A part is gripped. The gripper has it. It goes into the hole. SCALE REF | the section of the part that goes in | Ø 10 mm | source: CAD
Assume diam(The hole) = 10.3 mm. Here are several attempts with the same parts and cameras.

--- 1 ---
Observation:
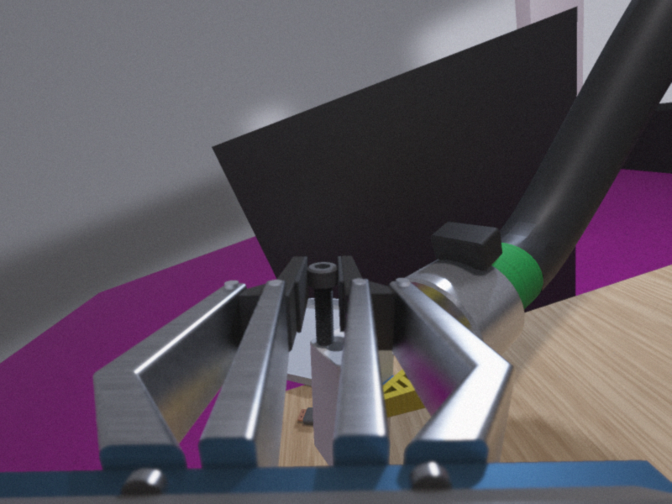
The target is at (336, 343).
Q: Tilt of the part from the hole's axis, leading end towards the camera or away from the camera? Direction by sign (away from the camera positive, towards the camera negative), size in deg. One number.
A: 0
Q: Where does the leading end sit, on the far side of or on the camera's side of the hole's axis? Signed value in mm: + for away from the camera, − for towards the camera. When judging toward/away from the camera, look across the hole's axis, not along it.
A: 0.3
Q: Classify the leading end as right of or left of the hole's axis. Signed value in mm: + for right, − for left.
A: -6.0
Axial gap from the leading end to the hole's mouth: 1.3 mm

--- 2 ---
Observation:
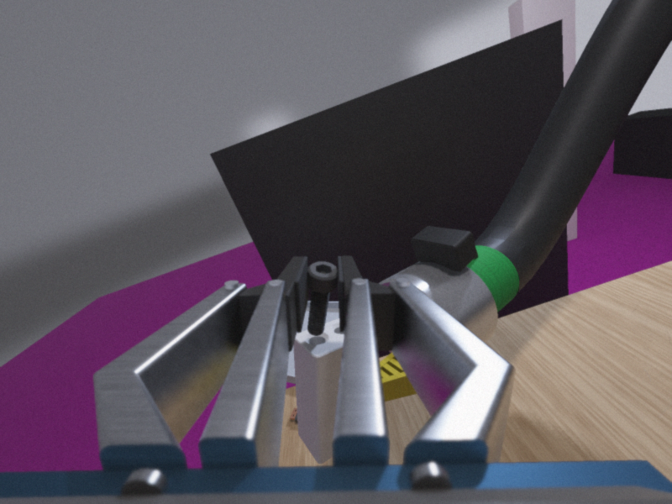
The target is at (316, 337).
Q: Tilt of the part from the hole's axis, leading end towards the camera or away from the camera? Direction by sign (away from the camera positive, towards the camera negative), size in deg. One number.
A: 18
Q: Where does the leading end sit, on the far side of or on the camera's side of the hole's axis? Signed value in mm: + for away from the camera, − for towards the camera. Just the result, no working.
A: -1.7
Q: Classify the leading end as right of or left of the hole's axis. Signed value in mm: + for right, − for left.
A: -0.5
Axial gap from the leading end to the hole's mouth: 6.3 mm

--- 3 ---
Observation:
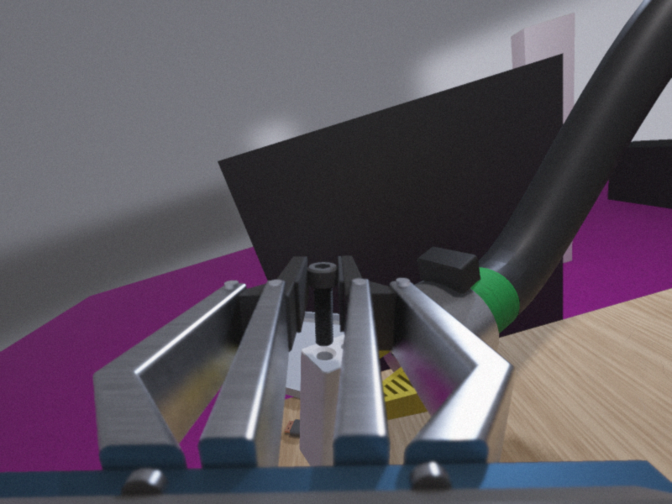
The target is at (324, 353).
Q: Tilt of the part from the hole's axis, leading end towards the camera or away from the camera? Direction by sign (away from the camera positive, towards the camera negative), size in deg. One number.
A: 2
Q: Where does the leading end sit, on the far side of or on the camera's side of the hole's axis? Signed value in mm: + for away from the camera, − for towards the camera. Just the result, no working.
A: -13.3
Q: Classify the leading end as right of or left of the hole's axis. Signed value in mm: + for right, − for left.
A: -0.4
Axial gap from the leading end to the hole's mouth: 15.3 mm

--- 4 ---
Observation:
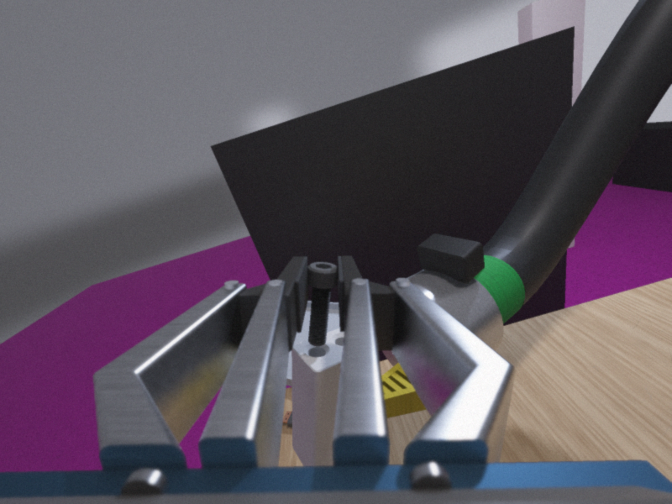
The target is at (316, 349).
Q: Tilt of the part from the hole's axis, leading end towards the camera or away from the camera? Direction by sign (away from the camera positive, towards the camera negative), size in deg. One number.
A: 0
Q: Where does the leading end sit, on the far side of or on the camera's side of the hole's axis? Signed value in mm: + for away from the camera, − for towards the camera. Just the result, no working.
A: -3.0
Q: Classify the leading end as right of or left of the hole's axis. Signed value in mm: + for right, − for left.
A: 0.0
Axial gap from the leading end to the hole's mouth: 6.9 mm

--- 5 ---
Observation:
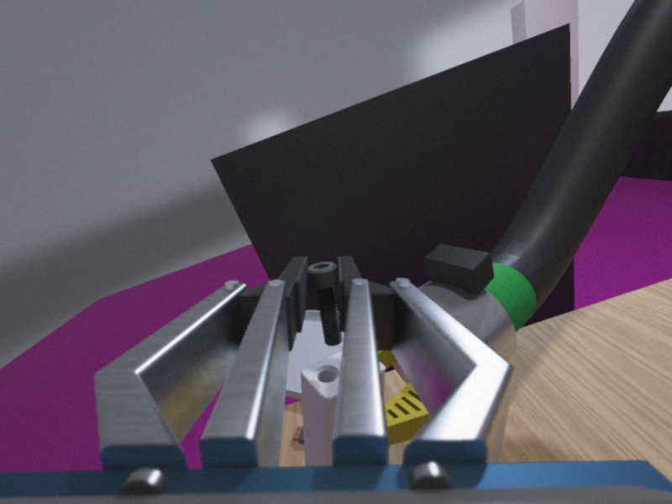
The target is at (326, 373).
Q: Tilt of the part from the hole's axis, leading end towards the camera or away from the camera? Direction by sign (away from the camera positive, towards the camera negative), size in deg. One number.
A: 0
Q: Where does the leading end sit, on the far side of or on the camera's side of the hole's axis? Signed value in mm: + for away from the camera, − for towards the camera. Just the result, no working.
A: 3.5
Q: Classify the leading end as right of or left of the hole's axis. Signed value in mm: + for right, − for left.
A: 4.1
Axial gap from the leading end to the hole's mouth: 17.2 mm

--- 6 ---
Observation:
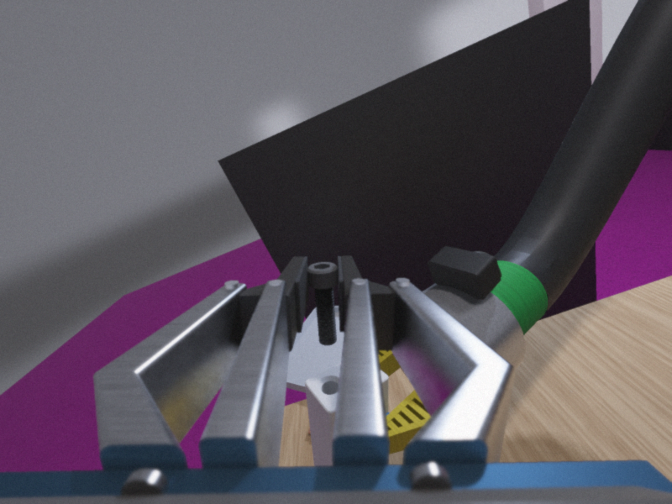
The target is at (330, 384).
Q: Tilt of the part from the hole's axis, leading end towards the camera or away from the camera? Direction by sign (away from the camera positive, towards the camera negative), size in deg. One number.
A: 0
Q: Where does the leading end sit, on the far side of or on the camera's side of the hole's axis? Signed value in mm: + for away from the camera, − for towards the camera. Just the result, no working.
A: 4.1
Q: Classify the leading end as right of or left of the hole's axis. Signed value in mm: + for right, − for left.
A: 0.8
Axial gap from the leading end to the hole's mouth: 25.2 mm
